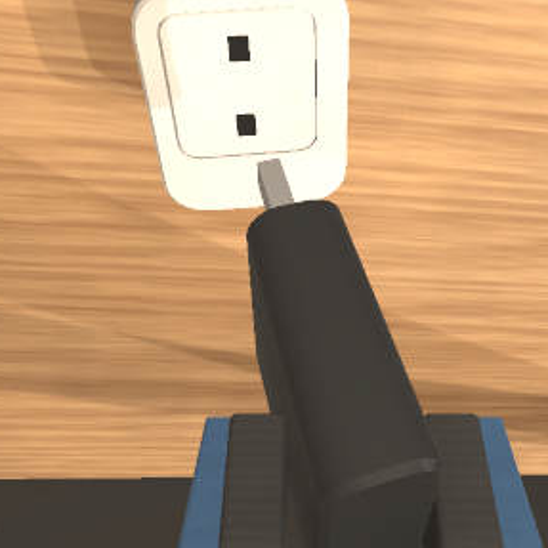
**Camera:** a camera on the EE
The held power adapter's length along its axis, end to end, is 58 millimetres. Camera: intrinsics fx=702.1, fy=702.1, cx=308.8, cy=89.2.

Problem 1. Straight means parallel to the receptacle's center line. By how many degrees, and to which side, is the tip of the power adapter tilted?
11° to the left
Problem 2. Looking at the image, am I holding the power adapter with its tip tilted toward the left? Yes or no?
Yes
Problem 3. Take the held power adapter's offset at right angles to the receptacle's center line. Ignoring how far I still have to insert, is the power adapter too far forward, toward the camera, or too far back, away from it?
It's too far back.
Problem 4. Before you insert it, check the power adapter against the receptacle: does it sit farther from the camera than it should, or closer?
Farther
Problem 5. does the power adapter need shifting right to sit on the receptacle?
no
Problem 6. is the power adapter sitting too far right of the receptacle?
yes
